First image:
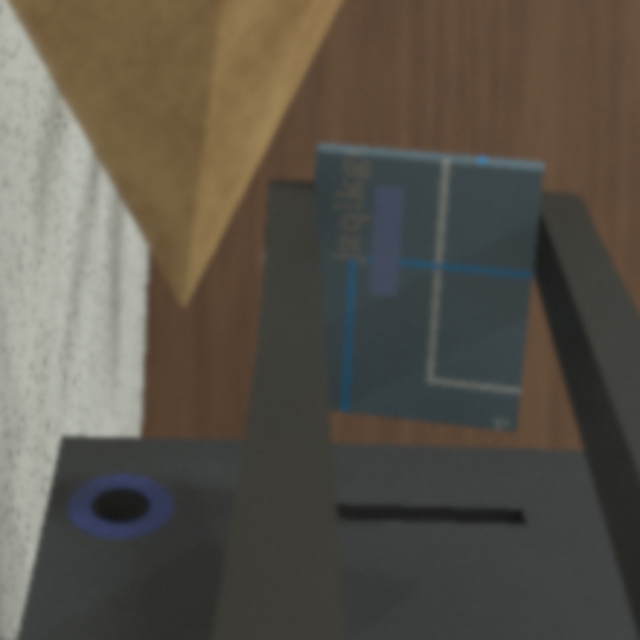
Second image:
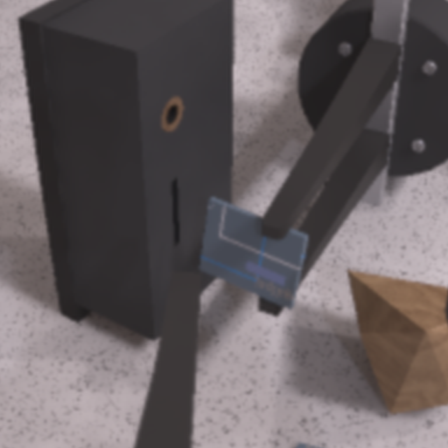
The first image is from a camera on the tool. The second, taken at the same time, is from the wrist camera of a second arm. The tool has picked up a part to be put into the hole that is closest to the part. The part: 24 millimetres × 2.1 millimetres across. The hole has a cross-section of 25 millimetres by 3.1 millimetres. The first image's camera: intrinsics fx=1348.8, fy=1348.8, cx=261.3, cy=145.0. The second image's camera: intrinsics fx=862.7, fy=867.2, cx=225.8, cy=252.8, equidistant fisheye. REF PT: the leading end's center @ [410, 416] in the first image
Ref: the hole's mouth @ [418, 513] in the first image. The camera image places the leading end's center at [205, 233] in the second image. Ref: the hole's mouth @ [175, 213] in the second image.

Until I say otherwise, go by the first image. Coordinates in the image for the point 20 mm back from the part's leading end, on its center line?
[421, 257]
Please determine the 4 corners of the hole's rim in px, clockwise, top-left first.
[310, 502], [522, 508], [527, 524], [312, 519]
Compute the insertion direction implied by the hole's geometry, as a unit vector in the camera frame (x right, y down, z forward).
[-0.05, 0.94, 0.35]
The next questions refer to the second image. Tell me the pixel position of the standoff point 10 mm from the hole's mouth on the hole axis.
[203, 223]
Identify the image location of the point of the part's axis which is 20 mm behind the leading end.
[263, 258]
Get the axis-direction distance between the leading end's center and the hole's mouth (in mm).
12.0
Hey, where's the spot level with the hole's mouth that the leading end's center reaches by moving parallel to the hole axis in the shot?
[172, 220]
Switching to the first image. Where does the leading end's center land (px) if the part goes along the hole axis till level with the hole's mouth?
[402, 504]
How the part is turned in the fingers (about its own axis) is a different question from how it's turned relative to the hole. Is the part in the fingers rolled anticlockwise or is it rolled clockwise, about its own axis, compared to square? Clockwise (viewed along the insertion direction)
Clockwise
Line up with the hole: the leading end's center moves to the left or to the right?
Right
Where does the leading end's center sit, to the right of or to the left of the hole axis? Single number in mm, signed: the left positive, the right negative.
2.0
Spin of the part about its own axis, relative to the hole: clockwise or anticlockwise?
Clockwise
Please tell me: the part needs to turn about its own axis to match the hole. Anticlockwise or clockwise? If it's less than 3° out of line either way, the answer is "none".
Anticlockwise
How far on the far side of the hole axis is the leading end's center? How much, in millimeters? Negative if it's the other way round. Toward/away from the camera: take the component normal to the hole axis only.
1.4
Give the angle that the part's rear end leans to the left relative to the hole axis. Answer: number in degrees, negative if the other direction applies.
1.3
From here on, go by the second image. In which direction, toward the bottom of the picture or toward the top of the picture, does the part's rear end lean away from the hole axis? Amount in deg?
0.9° down
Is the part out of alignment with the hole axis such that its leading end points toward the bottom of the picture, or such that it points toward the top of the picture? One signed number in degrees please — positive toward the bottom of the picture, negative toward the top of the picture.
-0.9
